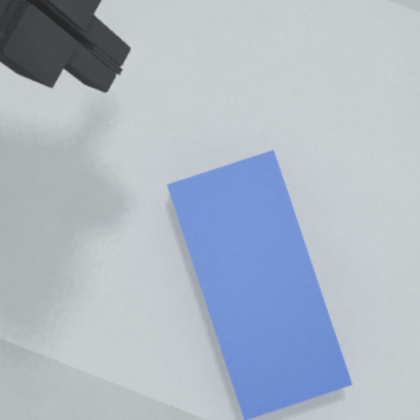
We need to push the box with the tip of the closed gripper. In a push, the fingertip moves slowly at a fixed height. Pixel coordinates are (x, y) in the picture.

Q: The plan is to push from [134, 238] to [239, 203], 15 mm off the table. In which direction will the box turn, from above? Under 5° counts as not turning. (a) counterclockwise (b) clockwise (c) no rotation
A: b
